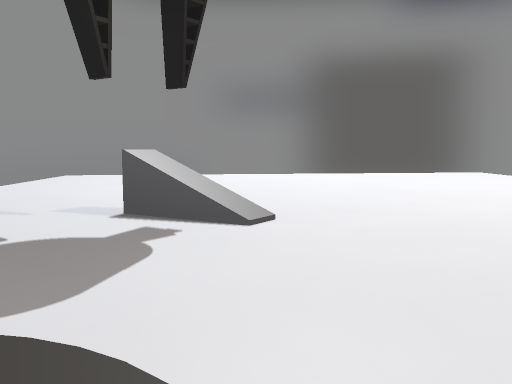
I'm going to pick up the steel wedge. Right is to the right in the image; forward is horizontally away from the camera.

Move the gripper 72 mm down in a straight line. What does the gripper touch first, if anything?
The steel wedge
